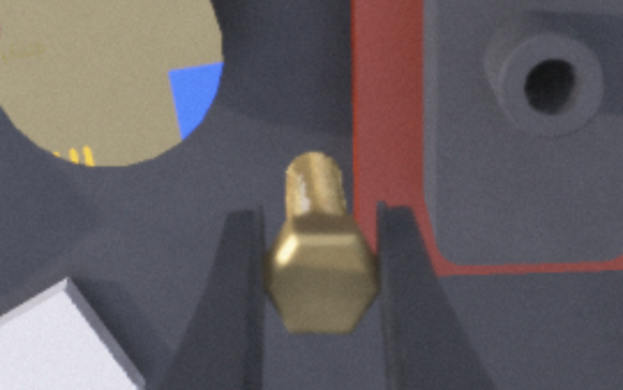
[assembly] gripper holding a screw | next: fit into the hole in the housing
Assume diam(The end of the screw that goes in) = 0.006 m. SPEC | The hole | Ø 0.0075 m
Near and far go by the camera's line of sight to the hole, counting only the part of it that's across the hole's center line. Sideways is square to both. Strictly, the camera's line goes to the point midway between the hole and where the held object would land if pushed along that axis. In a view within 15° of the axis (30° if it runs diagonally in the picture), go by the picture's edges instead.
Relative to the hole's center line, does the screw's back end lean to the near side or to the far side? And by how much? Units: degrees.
near side, 1°
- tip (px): (313, 177)
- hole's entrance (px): (553, 87)
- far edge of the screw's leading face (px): (322, 200)
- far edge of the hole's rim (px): (561, 113)
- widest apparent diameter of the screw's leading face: 53 px
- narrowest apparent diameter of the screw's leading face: 50 px
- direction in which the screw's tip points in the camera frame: [0.02, -0.38, 0.93]
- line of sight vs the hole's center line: 20°
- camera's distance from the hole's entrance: 15.7 cm
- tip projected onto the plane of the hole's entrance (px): (311, 115)
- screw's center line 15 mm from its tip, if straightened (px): (315, 231)
